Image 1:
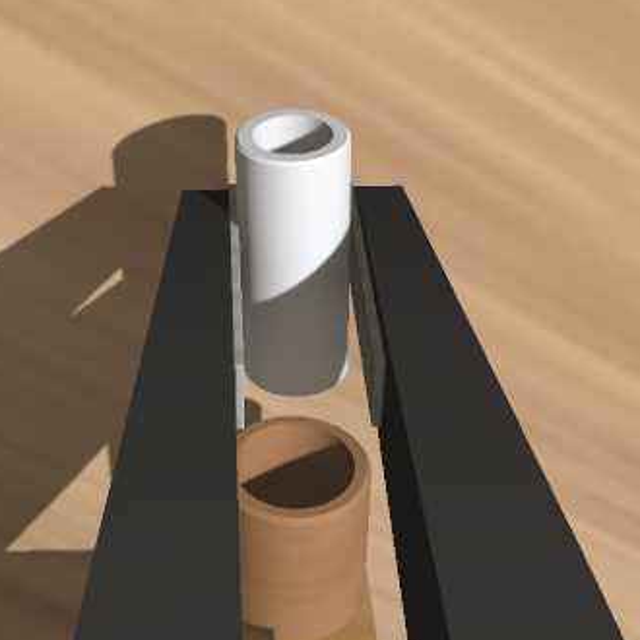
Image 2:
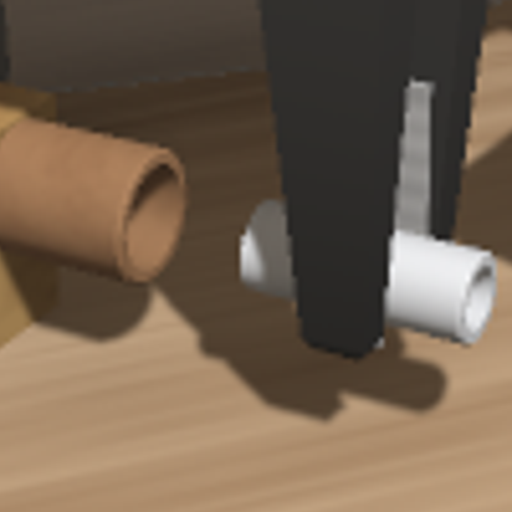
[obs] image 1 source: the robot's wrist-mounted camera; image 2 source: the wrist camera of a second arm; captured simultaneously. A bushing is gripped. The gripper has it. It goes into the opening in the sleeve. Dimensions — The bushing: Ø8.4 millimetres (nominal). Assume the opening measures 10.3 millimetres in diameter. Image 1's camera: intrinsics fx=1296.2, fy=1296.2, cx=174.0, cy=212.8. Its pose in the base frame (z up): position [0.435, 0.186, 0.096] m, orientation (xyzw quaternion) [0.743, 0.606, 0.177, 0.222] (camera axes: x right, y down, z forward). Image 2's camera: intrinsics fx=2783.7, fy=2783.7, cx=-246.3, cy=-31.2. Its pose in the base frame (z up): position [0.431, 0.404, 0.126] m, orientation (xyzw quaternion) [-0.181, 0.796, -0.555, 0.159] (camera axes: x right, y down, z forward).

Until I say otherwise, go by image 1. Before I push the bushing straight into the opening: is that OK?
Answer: Yes. It's lined up and straight, so slide it straight in.
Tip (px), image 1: [295, 362]
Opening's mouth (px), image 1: [293, 464]
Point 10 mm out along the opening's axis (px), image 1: [295, 373]
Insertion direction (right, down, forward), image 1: [0.04, 0.84, 0.54]
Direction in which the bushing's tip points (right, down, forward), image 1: [0.06, 0.85, 0.53]
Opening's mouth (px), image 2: [154, 217]
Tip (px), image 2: [261, 244]
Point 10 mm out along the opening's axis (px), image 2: [250, 241]
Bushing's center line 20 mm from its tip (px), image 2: [471, 297]
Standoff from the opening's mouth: 11.0 mm
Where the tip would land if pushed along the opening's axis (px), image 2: [154, 218]
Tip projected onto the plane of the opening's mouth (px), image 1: [293, 463]
